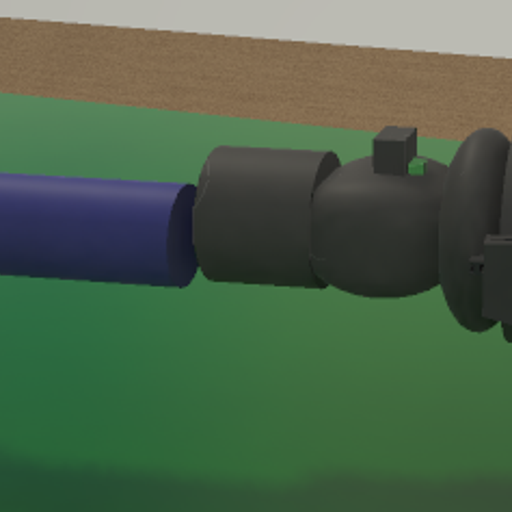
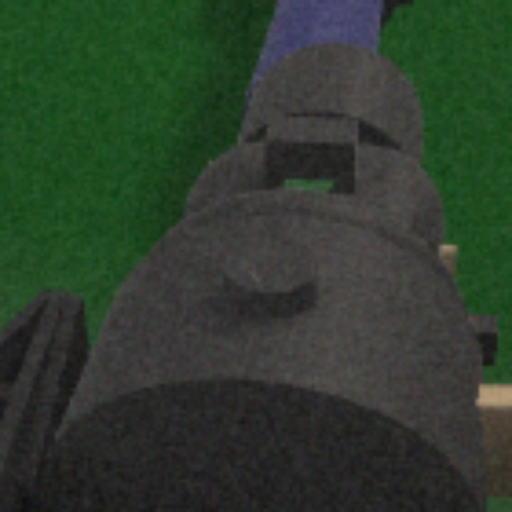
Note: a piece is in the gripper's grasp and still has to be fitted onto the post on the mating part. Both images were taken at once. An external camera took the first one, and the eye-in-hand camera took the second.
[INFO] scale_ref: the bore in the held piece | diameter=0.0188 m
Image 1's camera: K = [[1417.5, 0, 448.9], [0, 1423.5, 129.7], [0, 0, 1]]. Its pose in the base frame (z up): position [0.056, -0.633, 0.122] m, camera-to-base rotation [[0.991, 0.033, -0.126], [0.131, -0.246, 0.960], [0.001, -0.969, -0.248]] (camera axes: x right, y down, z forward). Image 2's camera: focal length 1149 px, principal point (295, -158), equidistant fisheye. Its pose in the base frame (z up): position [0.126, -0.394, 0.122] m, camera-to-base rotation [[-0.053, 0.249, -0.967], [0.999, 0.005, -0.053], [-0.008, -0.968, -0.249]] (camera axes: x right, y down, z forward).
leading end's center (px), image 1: (216, 213)
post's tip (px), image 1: (186, 235)
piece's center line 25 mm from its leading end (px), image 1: (351, 221)
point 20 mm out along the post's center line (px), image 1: (294, 242)
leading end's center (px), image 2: (335, 119)
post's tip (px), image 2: (304, 122)
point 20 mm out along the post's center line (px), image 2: (288, 194)
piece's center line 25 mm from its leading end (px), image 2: (318, 214)
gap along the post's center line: 4.1 mm
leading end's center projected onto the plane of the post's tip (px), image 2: (337, 106)
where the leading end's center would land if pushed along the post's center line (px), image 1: (195, 211)
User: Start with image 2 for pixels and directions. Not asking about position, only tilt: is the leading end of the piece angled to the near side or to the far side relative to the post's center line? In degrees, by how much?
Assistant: 0°
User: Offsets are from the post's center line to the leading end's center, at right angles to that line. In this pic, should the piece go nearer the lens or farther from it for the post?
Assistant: Farther
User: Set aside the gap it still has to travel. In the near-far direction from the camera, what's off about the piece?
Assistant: It's too near the camera.
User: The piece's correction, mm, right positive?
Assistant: -4.3 mm
